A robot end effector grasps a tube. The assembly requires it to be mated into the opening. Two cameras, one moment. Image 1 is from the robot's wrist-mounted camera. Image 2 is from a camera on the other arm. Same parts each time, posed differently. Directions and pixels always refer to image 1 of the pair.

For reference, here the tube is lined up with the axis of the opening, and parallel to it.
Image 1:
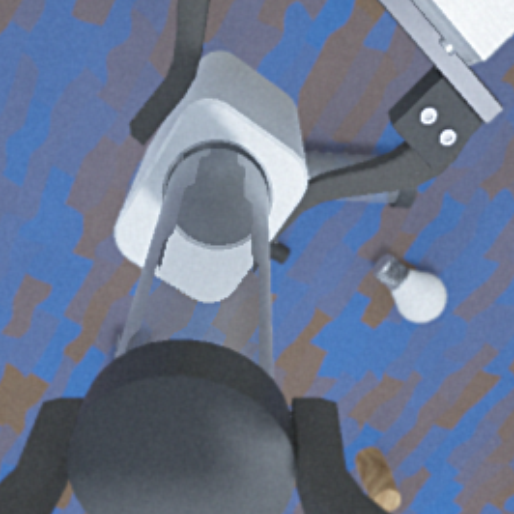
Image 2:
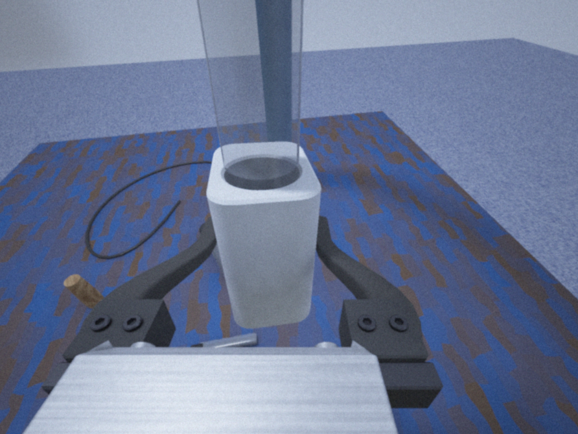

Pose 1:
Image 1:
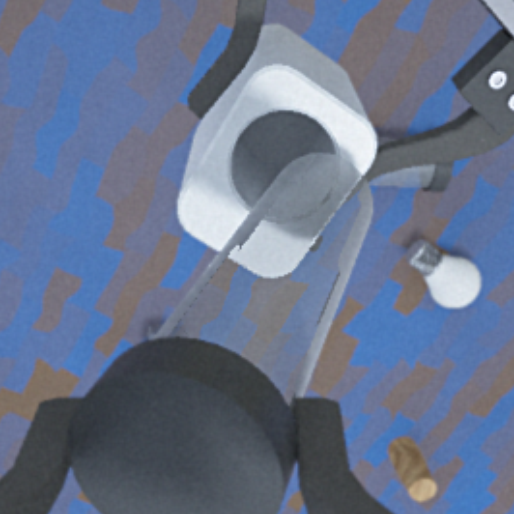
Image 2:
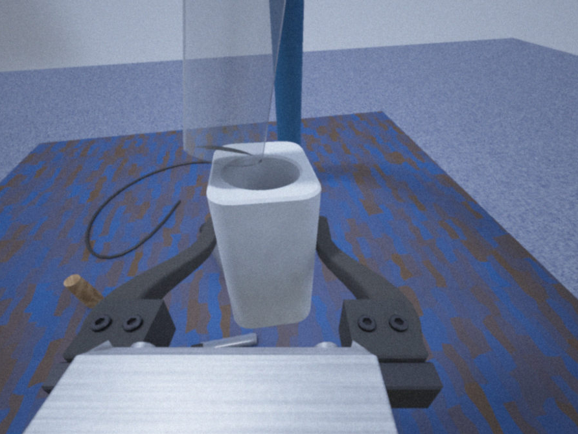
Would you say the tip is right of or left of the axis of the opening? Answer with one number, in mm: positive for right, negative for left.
7.9

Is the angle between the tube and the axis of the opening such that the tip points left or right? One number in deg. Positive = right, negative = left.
14

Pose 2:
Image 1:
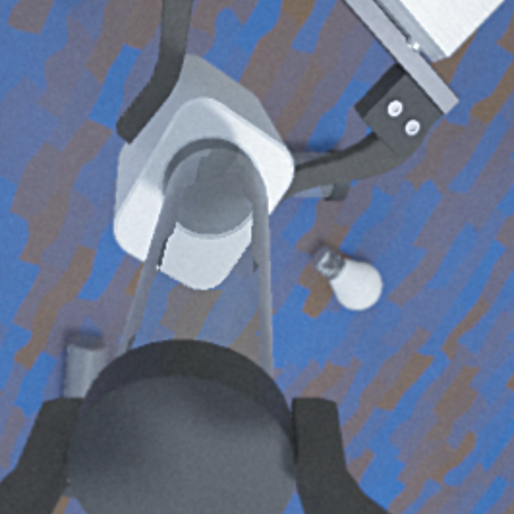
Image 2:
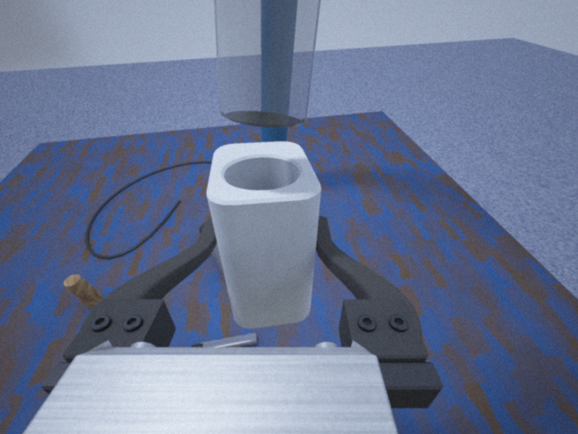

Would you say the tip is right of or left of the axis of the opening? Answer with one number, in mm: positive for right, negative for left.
0.9

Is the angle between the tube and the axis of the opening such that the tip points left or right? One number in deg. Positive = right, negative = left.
7

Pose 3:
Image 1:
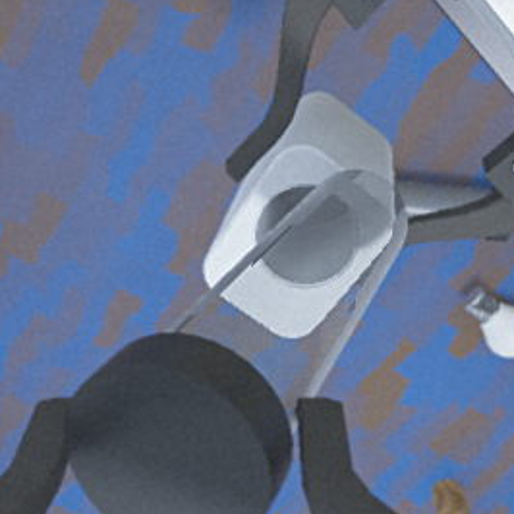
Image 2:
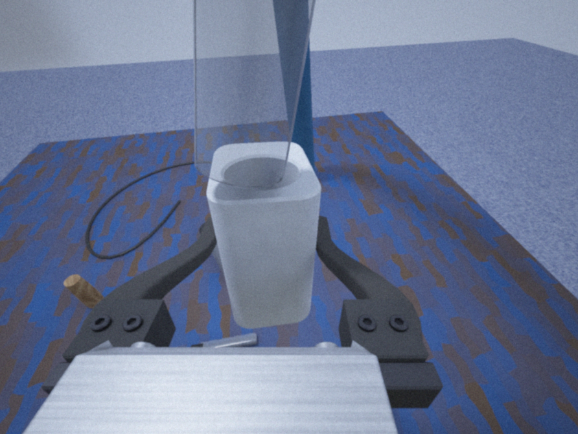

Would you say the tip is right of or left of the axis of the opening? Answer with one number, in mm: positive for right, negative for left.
12.4

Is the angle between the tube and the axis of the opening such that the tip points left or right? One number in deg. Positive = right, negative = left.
12
